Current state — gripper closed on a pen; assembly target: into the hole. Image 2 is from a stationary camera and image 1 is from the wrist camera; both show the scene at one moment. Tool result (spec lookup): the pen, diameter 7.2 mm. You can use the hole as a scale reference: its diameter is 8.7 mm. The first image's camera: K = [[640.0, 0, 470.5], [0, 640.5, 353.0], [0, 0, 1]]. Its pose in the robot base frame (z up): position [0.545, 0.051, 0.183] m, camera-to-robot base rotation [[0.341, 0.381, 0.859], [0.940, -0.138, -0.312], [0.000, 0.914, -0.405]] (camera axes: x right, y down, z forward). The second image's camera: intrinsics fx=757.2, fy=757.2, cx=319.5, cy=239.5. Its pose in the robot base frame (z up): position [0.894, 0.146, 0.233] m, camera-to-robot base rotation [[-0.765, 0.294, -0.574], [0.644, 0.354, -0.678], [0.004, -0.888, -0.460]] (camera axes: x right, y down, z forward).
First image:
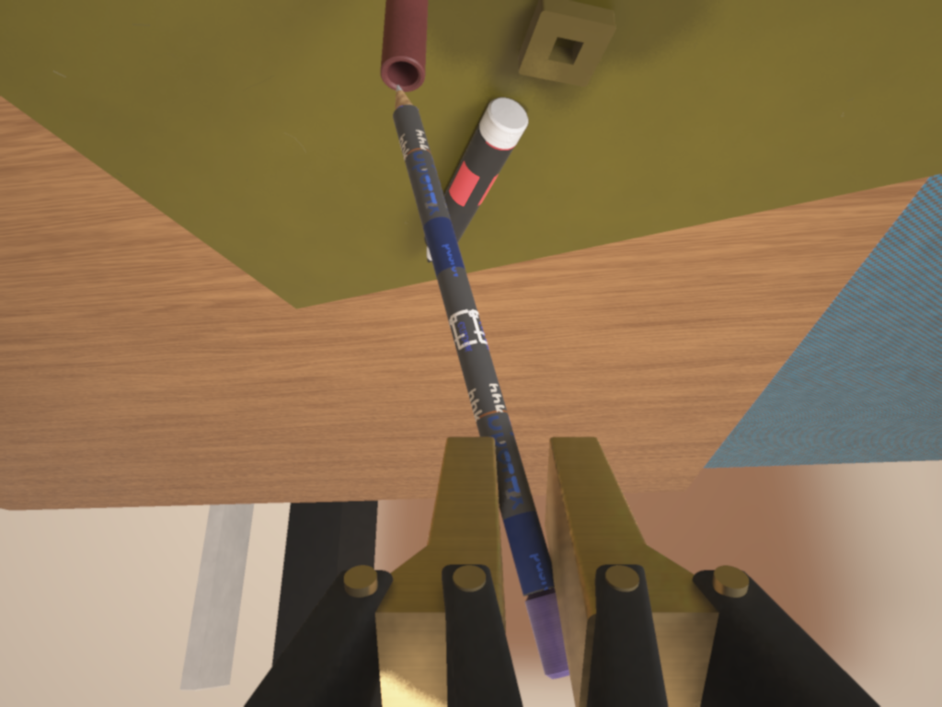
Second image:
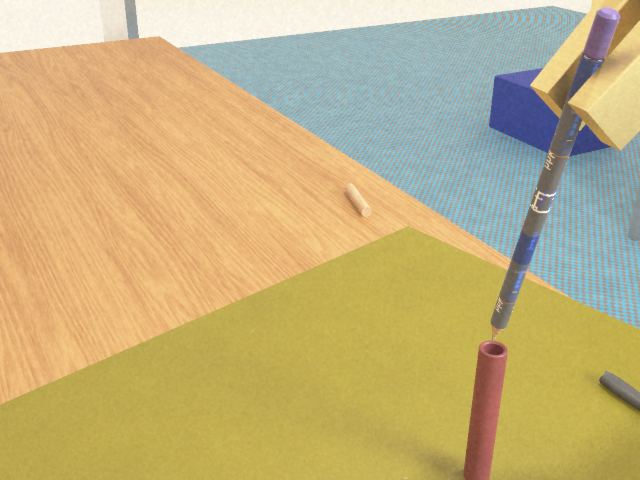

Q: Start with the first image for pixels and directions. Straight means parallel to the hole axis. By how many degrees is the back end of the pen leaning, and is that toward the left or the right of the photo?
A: 14°, toward the right.
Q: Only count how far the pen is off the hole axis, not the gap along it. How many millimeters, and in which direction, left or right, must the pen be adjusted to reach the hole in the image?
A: 1 mm, right
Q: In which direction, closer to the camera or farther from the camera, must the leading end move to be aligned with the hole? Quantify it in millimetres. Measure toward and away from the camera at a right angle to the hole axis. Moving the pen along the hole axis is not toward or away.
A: 0 mm
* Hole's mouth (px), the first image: [402, 75]
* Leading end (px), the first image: [397, 86]
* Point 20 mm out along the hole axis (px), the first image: [399, 131]
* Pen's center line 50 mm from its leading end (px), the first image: [439, 234]
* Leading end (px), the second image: [492, 339]
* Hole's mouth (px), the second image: [493, 348]
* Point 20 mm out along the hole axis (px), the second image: [498, 309]
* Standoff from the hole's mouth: 4 mm
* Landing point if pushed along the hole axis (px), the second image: [491, 346]
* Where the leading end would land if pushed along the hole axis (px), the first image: [398, 76]
